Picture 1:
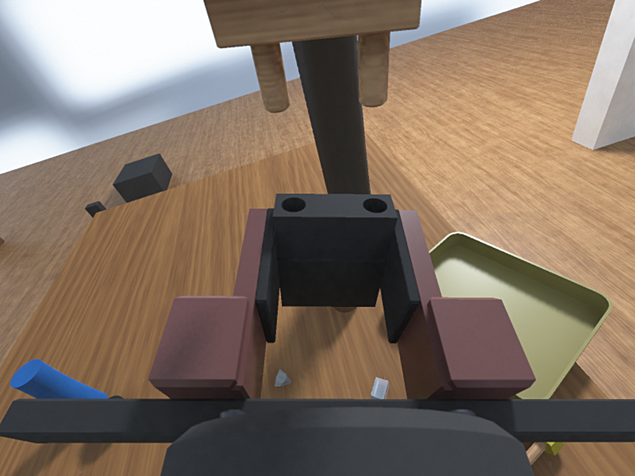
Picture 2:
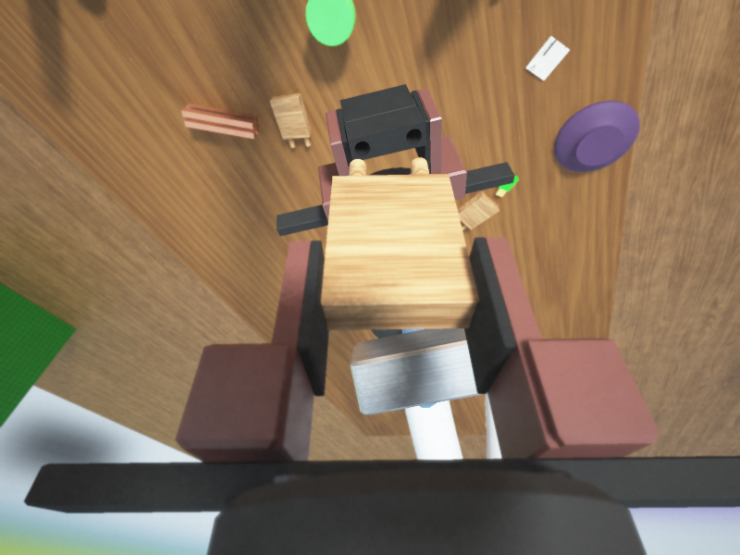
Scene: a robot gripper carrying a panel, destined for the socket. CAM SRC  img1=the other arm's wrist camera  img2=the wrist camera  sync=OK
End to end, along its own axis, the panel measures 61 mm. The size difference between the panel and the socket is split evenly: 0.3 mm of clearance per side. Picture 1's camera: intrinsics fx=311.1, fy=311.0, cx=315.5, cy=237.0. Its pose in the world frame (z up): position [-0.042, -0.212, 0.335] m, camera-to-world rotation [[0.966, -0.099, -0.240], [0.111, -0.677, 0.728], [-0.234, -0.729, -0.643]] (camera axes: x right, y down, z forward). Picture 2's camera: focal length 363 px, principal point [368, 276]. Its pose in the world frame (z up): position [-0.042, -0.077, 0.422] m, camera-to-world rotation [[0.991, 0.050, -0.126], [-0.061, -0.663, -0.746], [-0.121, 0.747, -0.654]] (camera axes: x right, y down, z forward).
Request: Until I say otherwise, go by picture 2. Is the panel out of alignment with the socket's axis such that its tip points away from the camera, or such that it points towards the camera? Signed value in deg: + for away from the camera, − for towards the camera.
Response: 0
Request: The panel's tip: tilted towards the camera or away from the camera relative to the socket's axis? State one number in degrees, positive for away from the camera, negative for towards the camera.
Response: 0
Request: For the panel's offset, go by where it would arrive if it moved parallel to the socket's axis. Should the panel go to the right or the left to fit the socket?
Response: It should go to the right.
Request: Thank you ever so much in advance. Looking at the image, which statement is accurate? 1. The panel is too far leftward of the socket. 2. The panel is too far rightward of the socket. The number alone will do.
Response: 1
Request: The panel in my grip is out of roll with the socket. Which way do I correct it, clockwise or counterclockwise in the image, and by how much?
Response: Counterclockwise, by 9°.
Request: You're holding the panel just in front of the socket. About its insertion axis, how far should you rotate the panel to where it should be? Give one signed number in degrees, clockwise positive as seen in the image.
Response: -9°
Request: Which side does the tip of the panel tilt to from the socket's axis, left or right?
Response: Right
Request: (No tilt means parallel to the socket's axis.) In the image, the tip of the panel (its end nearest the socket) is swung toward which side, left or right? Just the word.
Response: right
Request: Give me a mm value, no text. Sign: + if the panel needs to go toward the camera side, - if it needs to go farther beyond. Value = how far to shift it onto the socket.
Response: -5.3
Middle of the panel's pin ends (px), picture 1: [324, 105]
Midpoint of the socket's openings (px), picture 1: [334, 205]
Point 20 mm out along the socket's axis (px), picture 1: [339, 128]
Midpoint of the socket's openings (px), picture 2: [388, 142]
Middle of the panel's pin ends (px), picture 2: [388, 164]
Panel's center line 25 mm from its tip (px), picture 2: [391, 213]
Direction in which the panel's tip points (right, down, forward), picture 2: [-0.01, -0.77, 0.63]
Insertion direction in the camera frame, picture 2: [-0.13, -0.74, 0.66]
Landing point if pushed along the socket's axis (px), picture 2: [378, 133]
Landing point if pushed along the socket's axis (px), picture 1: [321, 193]
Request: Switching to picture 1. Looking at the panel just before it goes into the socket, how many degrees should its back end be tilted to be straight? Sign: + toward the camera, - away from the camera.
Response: -2°
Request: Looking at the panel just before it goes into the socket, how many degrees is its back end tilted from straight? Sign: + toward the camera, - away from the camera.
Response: +2°
